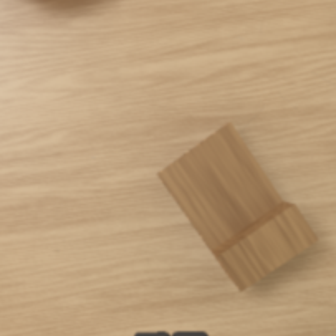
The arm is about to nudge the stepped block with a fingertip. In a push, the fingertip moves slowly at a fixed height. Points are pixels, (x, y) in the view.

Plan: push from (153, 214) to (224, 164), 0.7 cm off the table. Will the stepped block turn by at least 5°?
Yes.
